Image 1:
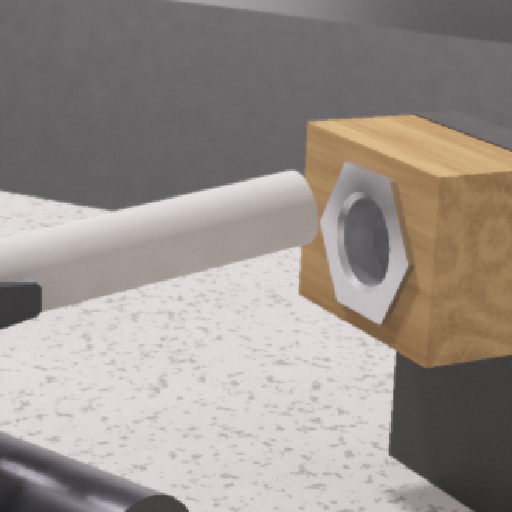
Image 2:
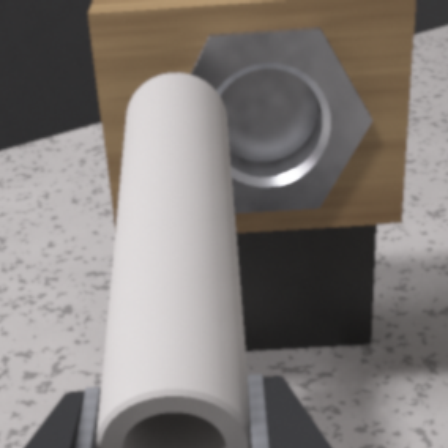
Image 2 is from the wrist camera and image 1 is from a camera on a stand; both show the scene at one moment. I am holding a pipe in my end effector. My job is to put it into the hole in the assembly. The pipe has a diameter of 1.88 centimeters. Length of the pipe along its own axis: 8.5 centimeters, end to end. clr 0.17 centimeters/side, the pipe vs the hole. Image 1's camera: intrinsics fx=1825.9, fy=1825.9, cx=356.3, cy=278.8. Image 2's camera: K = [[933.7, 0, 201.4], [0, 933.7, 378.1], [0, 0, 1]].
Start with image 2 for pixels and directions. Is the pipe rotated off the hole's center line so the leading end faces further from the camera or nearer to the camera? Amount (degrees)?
7.8° nearer
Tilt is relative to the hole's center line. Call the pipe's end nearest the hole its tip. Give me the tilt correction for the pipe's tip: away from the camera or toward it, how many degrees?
Away from the camera, 7.8°
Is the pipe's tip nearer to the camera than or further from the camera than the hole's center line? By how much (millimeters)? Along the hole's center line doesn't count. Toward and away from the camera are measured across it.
5.6 mm nearer
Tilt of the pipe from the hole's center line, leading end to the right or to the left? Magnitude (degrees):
0.0°
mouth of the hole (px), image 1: [362, 242]
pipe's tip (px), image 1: [298, 207]
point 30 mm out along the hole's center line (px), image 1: [254, 254]
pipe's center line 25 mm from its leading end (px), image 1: [209, 229]
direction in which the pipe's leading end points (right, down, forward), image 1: [0.85, -0.23, 0.47]
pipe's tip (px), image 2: [176, 121]
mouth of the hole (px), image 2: [267, 127]
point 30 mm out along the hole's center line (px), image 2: [278, 187]
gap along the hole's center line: 8.4 mm
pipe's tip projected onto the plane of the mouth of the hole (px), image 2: [177, 106]
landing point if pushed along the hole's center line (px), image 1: [327, 204]
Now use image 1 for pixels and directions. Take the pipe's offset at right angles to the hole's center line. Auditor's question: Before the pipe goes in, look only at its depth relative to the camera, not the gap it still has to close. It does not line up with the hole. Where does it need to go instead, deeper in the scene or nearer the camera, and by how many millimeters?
Nearer the camera, 15.0 mm
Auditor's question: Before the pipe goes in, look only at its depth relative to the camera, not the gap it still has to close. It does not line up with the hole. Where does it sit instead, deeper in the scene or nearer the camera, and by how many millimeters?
Deeper in the scene, 15.0 mm
